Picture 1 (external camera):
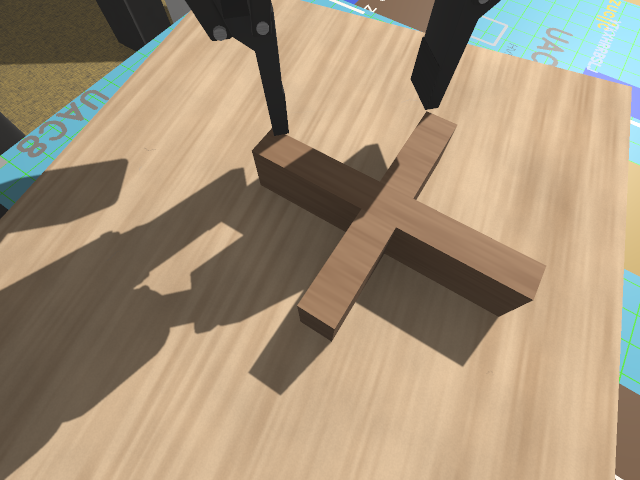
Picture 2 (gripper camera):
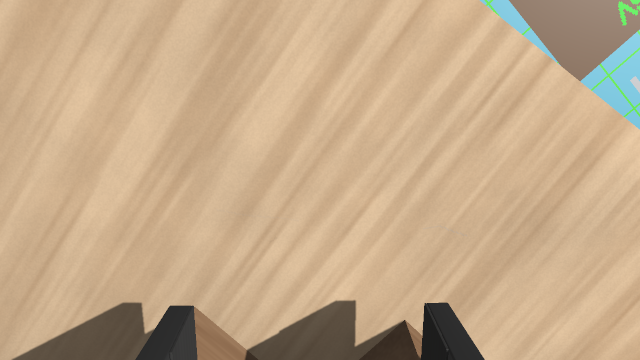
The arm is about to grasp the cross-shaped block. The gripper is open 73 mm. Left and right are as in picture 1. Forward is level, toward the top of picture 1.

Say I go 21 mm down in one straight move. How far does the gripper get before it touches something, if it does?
About 1 mm
